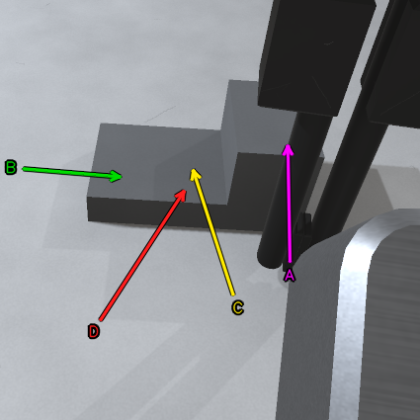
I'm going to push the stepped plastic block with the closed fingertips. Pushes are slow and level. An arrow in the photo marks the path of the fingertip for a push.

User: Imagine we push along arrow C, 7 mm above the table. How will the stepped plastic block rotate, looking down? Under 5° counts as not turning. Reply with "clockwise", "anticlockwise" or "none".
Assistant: clockwise
